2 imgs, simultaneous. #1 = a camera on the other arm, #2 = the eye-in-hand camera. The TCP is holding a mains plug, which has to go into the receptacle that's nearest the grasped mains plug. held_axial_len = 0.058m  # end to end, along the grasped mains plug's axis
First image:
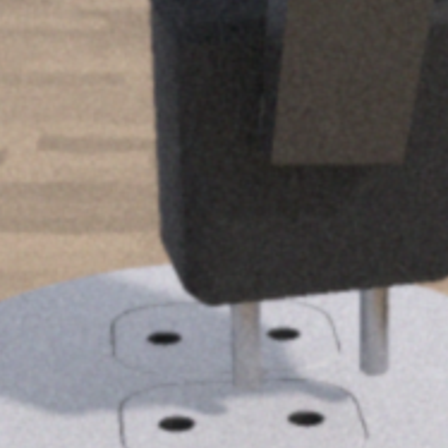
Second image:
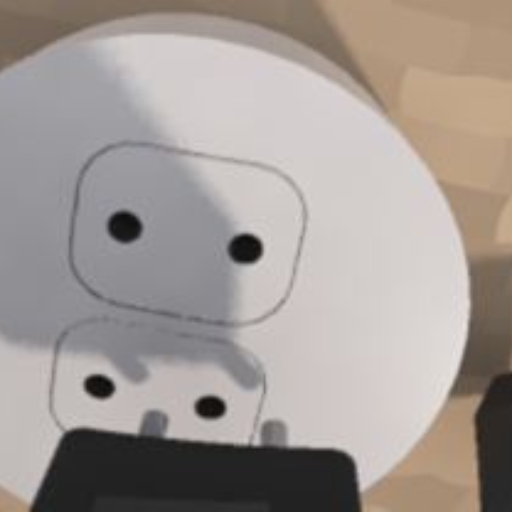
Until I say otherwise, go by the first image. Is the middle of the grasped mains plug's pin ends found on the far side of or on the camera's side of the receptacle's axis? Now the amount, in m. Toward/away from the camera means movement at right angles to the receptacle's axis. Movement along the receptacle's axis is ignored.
0.0022 m to the far side
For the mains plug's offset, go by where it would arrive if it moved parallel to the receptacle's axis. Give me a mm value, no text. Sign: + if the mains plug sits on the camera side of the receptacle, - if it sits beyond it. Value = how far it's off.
-2.2
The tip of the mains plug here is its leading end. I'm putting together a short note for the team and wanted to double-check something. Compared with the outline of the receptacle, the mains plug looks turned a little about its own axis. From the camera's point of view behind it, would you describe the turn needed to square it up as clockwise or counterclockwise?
Clockwise
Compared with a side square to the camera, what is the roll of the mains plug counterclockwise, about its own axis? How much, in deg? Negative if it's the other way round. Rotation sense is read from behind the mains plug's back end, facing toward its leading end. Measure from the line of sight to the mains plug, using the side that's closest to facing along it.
13
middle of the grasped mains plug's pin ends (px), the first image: [311, 378]
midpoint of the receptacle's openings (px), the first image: [241, 421]
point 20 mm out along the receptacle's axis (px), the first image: [241, 294]
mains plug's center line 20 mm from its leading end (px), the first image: [309, 252]
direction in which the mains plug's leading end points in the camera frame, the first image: [0.03, 0.88, 0.47]
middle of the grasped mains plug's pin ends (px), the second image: [214, 423]
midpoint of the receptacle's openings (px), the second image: [154, 398]
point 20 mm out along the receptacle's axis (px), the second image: [138, 470]
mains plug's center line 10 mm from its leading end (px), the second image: [209, 461]
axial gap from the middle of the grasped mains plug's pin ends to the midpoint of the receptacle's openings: 0.0059 m
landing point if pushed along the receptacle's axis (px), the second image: [216, 403]
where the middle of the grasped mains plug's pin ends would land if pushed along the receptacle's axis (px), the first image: [310, 415]
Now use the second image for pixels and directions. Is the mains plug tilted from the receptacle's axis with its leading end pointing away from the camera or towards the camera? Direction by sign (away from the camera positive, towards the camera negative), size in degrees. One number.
-2
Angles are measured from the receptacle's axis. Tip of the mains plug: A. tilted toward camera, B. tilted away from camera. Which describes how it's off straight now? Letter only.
A
